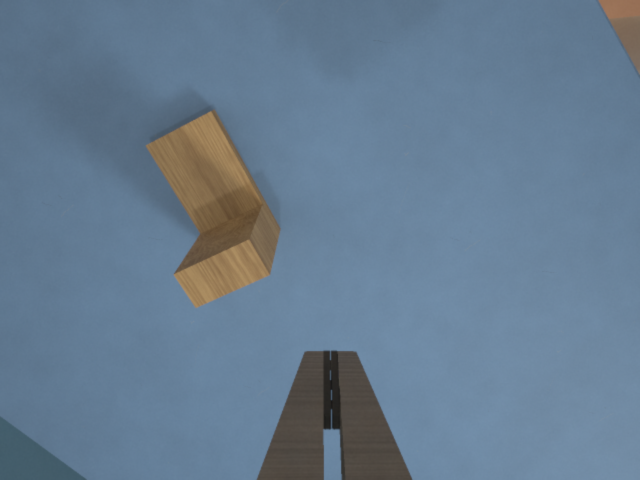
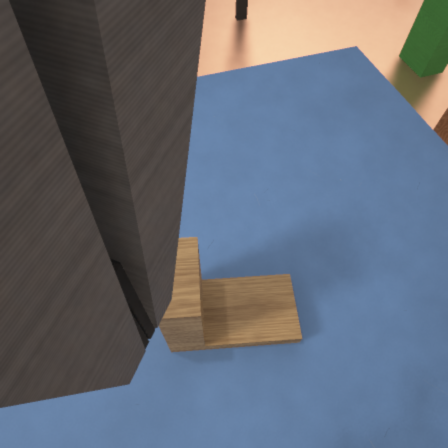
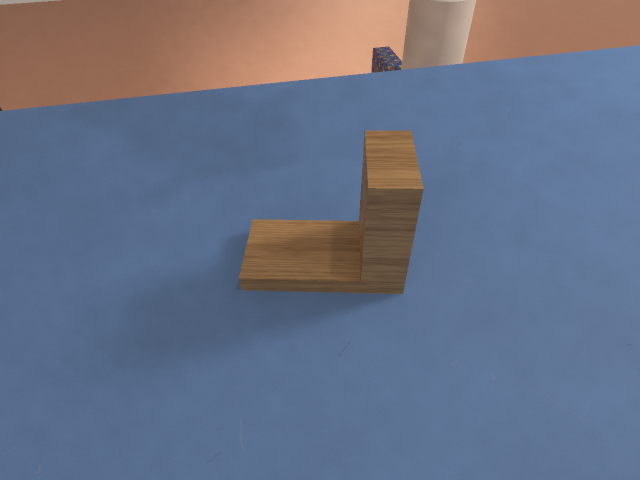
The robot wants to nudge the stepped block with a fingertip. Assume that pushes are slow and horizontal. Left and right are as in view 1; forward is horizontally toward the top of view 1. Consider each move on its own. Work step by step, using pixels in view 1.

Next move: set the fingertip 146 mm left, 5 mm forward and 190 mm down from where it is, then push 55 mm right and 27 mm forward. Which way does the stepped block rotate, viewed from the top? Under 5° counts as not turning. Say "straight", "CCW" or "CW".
Center of mass: (225, 227)
Path: (103, 176) to (182, 135)
Looking along the push, its line passes 60 mm left of the center of mass.
Pushing on the left turns it clockwise.
Answer: CW

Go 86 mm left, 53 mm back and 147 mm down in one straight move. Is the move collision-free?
Path of the gripper's tip: (330, 356) to (187, 285)
Height above the table: 194 mm to 47 mm
After 148 mm, a finger hits the stepped block at (199, 289).
Answer: No.

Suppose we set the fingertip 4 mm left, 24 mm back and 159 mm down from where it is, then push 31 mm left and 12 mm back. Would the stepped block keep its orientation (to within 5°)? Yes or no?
Center of mass: (225, 227)
Path: (319, 233) to (270, 250)
Looking along the push, its line passes 23 mm left of the center of mass.
Pushing on the left turns it clockwise.
Answer: No

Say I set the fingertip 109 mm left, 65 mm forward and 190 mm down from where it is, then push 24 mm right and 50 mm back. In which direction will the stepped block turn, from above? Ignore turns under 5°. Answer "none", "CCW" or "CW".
Center of mass: (225, 227)
Path: (146, 79) to (194, 160)
Looking along the push, its line passes 3 mm right of the center of mass.
That leaves almost no lever to turn it.
Answer: none

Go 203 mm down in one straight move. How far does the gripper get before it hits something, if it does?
Path of the gripper's tip: (330, 356) to (325, 178)
Height above the table: 194 mm to -9 mm
After 194 mm, a finger hits the table at (326, 178).
Answer: About 194 mm
